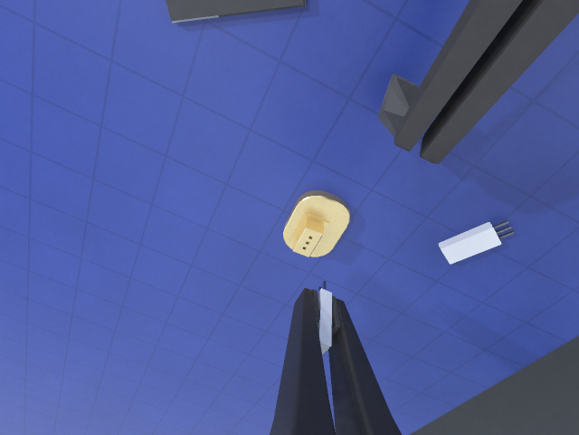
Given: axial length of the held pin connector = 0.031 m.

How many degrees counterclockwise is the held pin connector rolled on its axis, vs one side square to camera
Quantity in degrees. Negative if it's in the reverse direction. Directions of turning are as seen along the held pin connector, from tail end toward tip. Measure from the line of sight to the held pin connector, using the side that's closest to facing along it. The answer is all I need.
-26
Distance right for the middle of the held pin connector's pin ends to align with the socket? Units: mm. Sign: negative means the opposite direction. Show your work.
Tip at (320, 287), socket at (307, 243)
Gap along the axis ≈ 27.7 mm
Pushed straight in, it lands at (322, 244)
Its miss has a component of 14.7 px right
Scale that way ≈ 2.17 px/mm
Offset = 14.7 / 2.17 = 6.8 mm
Answer: -6.8
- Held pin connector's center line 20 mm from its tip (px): (318, 327)
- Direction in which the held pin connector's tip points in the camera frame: [0.12, -0.54, 0.83]
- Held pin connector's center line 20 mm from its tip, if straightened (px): (318, 328)
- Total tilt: 3°
